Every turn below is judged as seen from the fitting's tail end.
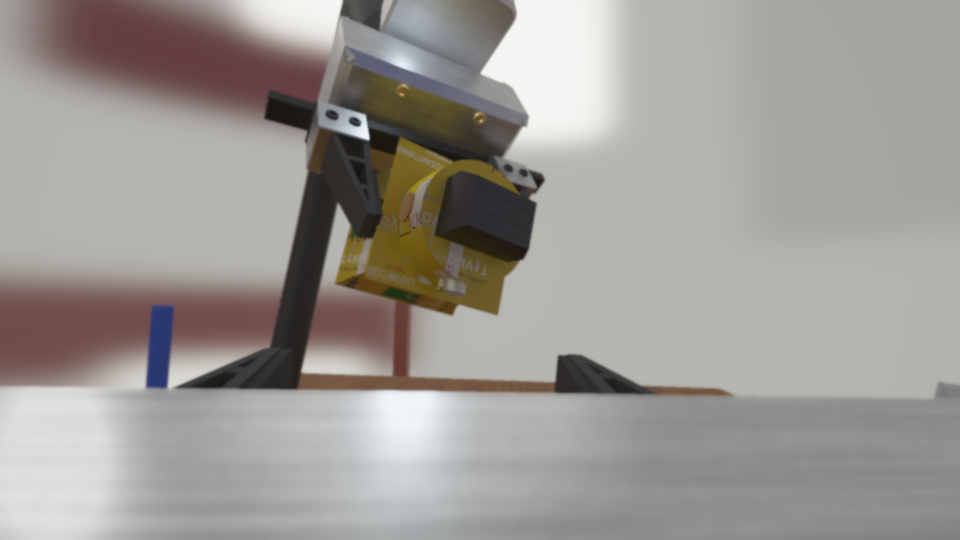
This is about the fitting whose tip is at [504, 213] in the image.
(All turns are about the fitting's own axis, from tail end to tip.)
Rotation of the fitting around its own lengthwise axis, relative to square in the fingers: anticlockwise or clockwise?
anticlockwise
